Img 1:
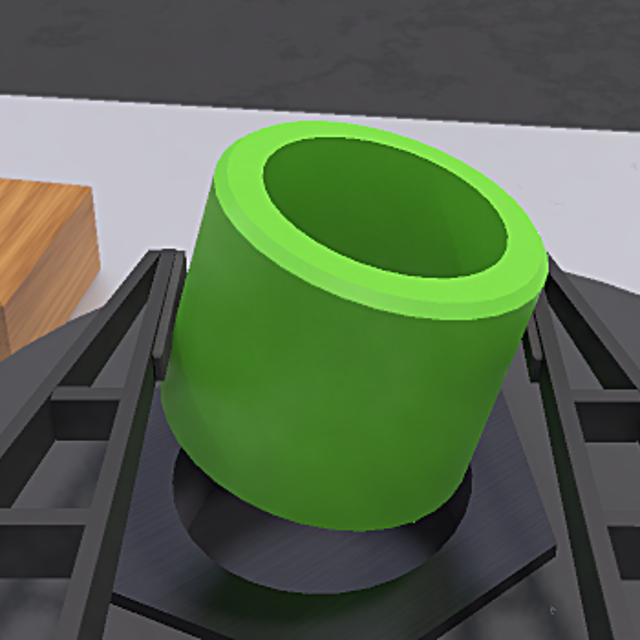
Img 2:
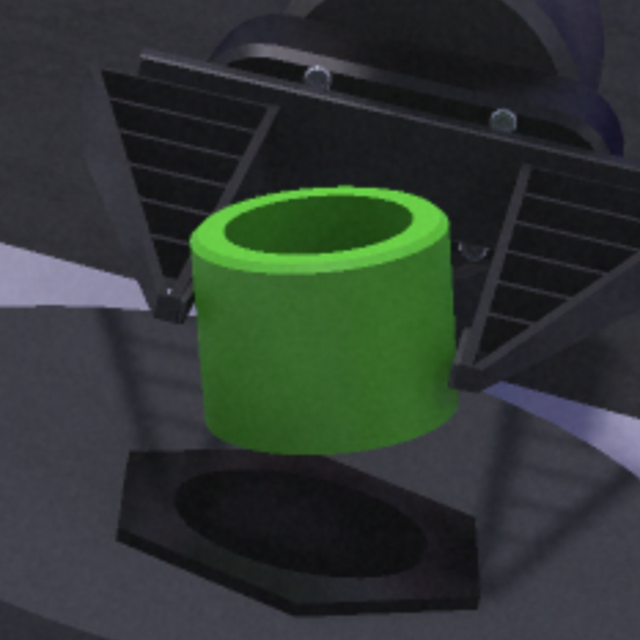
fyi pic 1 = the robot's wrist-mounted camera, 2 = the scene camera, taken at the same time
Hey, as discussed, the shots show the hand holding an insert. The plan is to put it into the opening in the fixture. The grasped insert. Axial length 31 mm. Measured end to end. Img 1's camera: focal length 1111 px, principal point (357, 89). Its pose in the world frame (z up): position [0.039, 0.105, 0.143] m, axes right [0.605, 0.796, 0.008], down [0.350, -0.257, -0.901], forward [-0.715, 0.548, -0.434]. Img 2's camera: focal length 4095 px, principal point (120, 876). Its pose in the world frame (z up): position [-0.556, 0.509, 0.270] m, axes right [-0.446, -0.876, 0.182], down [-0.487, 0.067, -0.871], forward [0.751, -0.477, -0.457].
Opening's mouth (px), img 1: (322, 468)
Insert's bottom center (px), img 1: (317, 404)
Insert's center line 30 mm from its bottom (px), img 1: (385, 205)
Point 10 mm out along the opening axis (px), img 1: (322, 412)
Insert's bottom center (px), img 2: (331, 409)
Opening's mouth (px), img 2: (301, 522)
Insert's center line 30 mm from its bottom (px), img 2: (318, 227)
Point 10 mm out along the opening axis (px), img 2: (314, 464)
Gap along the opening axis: 1.7 cm
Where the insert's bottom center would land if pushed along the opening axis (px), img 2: (309, 508)
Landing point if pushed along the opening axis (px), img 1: (318, 505)

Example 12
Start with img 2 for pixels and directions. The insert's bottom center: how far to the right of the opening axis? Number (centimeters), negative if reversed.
+0.1

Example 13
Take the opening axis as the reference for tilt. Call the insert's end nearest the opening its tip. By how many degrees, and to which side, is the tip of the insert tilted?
15.5° to the right

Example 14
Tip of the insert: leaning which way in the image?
Right

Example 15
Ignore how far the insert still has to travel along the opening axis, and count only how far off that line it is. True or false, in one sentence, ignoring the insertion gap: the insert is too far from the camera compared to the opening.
True, it is too far from the camera.

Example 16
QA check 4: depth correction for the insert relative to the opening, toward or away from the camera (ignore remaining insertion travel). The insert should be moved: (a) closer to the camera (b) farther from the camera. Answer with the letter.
a

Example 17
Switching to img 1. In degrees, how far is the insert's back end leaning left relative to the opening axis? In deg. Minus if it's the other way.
-15.5

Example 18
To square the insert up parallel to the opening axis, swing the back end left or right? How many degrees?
Left, 15.5°
